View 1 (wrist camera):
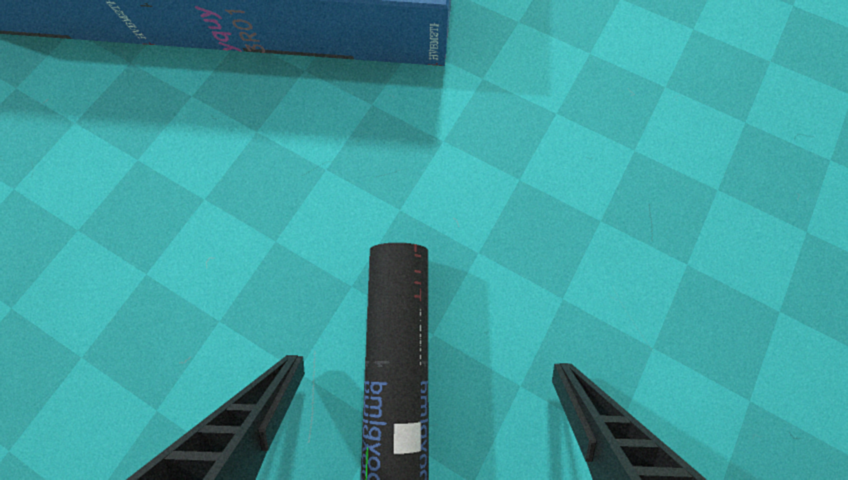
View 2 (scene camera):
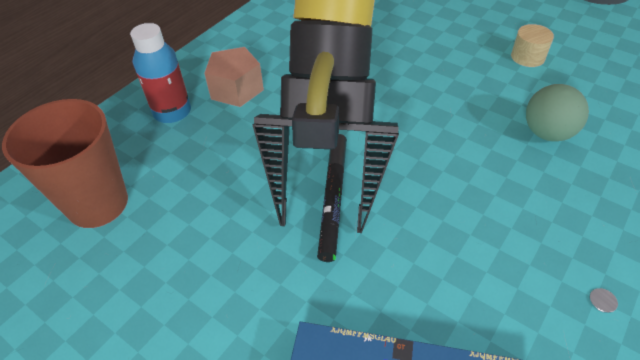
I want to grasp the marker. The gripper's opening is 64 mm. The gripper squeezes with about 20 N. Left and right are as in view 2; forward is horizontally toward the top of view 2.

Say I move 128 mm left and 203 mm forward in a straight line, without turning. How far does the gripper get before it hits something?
About 27 mm
